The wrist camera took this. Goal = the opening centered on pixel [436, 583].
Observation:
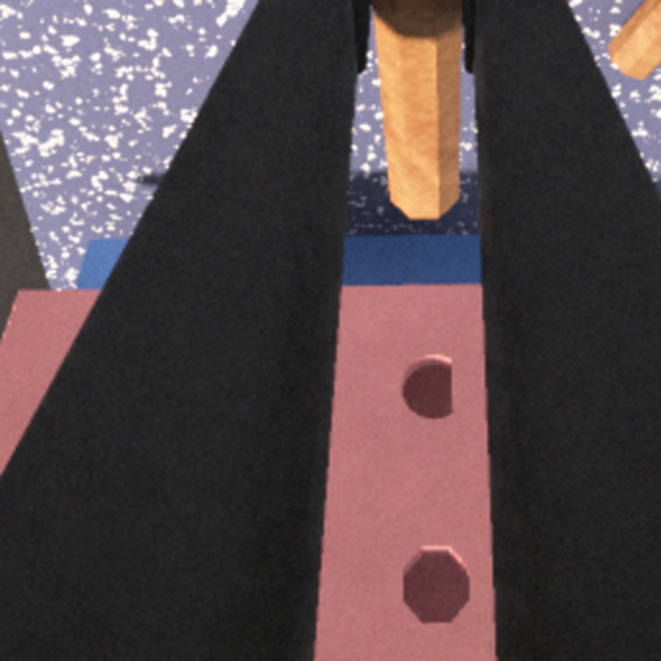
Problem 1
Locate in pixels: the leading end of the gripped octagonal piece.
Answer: (424, 188)
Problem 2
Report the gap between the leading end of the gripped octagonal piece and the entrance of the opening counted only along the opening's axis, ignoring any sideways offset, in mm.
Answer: 69.6
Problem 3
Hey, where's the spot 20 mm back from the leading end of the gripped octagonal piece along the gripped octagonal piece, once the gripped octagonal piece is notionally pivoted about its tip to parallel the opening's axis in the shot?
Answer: (423, 101)
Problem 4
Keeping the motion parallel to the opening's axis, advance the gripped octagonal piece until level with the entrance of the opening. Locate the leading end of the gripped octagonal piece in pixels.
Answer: (428, 396)
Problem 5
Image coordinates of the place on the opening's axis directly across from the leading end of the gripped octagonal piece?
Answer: (434, 404)
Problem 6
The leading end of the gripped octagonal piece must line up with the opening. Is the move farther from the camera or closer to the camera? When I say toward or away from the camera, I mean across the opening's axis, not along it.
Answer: Closer
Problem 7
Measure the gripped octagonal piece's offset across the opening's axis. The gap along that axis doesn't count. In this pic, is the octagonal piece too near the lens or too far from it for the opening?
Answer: Too far
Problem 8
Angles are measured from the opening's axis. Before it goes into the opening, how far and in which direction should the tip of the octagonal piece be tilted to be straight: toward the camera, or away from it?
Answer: 7° toward the camera
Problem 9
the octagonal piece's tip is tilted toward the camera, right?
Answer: no
